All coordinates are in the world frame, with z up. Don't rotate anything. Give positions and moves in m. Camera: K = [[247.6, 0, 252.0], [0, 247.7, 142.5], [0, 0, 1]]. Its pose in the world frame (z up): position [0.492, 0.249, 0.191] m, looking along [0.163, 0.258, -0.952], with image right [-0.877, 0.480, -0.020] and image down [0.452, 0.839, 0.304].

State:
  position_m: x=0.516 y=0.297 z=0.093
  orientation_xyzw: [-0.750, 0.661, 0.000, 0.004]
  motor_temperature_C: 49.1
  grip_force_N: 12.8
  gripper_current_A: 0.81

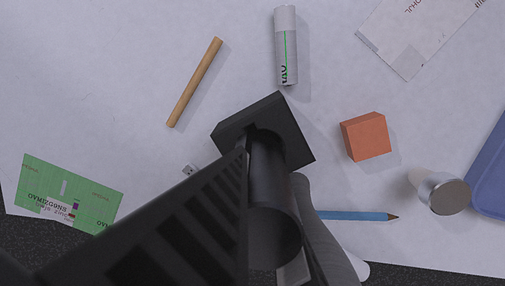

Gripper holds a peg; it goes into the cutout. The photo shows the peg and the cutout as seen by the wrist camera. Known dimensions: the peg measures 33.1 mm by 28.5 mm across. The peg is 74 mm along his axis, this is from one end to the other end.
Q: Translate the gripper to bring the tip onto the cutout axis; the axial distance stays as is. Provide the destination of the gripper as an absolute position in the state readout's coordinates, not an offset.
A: x=0.514 y=0.297 z=0.093
